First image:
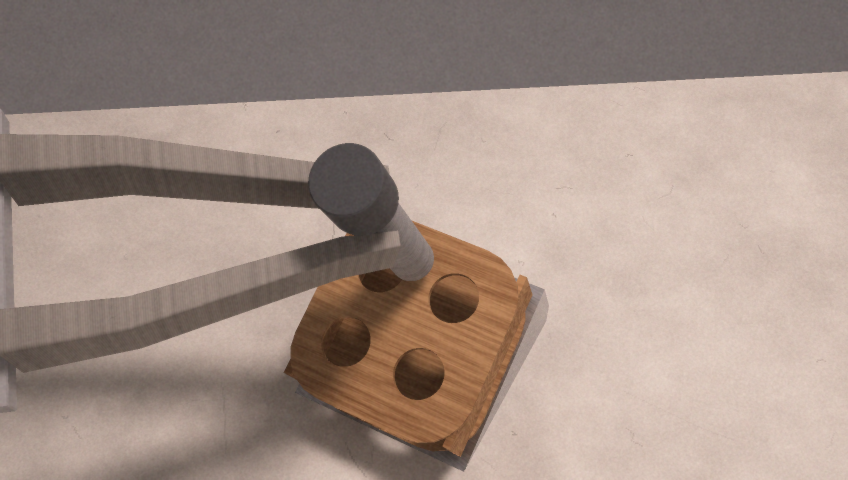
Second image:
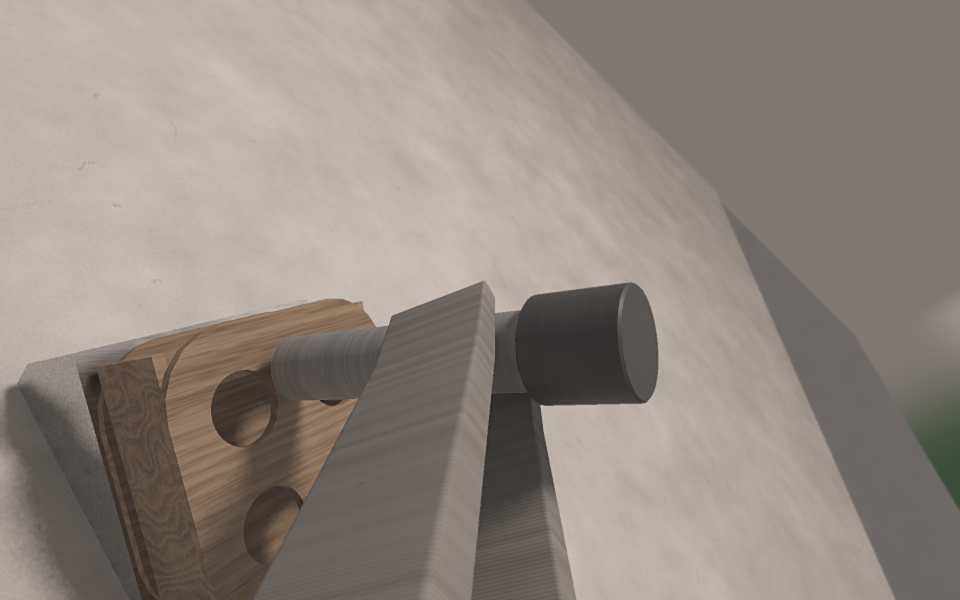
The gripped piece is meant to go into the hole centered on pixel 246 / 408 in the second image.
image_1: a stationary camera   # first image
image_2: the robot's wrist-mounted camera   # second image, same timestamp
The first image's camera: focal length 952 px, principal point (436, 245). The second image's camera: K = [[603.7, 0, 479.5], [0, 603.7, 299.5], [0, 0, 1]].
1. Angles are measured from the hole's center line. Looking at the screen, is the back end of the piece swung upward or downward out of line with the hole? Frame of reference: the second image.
downward

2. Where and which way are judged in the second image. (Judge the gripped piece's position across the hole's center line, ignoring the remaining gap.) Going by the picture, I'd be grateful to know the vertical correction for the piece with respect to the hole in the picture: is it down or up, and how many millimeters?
Down, 8.7 mm

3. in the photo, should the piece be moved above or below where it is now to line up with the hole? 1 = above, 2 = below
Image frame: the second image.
2

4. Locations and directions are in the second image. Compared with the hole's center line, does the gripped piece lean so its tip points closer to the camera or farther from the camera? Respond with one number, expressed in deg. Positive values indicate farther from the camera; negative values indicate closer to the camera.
-1

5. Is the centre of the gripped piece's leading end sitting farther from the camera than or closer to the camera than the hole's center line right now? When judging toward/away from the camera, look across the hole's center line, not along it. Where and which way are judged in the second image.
Farther
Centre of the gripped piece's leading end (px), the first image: (412, 259)
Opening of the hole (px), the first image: (381, 268)
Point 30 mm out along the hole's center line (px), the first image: (361, 244)
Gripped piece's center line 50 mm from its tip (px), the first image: (380, 221)
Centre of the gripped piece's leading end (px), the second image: (297, 368)
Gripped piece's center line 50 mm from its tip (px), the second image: (452, 356)
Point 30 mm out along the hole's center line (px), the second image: (327, 400)
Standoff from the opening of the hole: 7.7 mm
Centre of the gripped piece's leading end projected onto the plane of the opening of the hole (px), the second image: (278, 371)
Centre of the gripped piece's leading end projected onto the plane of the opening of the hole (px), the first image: (416, 265)
